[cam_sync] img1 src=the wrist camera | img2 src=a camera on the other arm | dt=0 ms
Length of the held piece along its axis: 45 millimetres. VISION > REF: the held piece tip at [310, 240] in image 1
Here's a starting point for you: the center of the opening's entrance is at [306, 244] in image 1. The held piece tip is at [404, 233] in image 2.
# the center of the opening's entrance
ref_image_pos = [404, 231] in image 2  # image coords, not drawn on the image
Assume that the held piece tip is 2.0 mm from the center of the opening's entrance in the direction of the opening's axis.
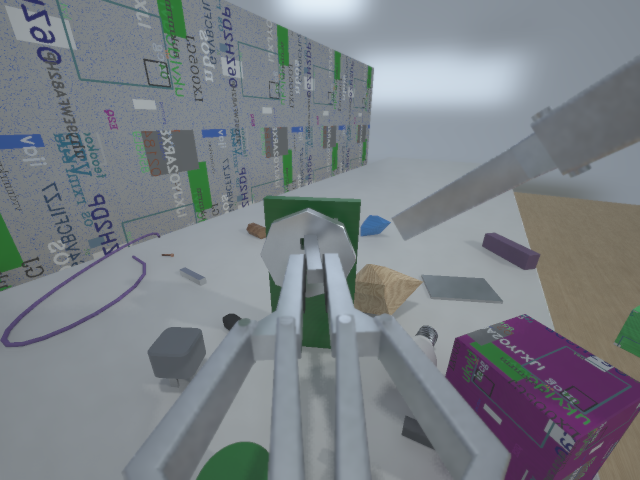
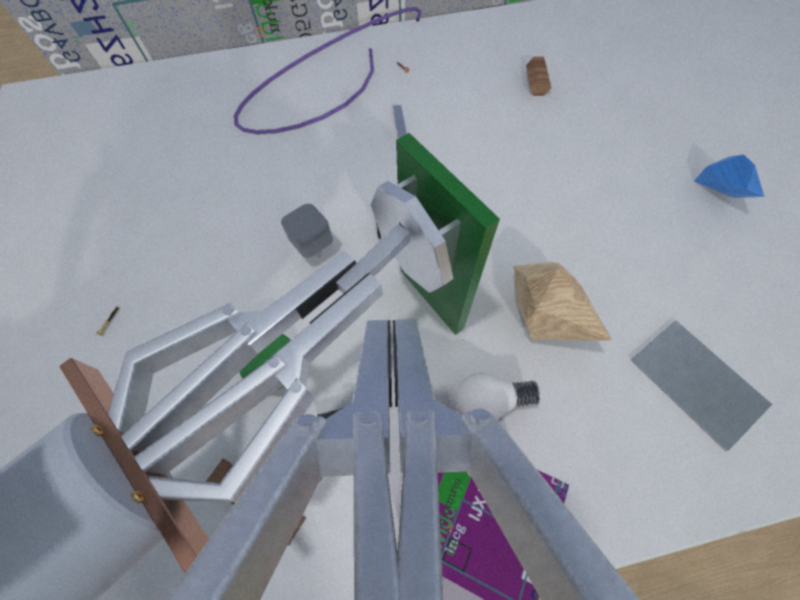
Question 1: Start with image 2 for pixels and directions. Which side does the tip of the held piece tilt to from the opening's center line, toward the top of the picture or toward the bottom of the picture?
up
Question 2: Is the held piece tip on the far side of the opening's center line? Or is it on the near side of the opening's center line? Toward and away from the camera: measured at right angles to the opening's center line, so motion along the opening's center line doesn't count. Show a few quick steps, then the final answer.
Image 2: tip at [404, 233], opening at [404, 231]
Image 1: tip at [310, 240], opening at [306, 244]
Let g be the gap along the axis, d the offset away from image 2's camera, and s the offset downward in image 2
s ≈ 0.6 mm
In image 2 it looks 0.3 mm out along the axis: 0.94 g + 0.34 d = 0.3
In image 1 it looks -3.2 mm out along the axis: 0.44 g + 0.89 d + 0.16 s = -3.2
Solving: g = 2.0 mm, d = -4.7 mm
So: near side
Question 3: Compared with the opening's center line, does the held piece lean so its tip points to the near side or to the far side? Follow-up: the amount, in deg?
far side, 5°
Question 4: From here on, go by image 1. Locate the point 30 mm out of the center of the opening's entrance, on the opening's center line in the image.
[298, 264]
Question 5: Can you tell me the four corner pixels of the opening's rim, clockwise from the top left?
[300, 237], [313, 238], [313, 250], [300, 249]
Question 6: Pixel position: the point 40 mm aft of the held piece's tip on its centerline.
[314, 271]
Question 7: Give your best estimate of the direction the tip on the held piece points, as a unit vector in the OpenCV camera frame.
[-0.09, -0.42, 0.90]
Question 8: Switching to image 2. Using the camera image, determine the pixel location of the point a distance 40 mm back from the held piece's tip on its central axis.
[350, 283]
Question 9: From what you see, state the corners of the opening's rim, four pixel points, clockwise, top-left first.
[398, 221], [409, 232], [409, 242], [399, 231]
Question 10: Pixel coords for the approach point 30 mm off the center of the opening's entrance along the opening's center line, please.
[358, 260]
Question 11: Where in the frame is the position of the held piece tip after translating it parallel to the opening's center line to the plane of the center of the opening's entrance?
[407, 231]
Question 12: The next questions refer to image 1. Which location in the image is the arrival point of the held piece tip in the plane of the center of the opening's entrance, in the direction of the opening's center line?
[310, 239]
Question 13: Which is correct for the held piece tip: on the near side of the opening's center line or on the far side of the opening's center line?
near side
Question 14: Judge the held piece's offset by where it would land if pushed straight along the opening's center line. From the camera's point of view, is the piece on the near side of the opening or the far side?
The near side.
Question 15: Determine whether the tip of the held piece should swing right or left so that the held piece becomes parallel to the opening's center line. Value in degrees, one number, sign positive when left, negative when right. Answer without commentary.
-11
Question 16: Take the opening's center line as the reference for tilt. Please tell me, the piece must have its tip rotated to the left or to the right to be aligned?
To the right.
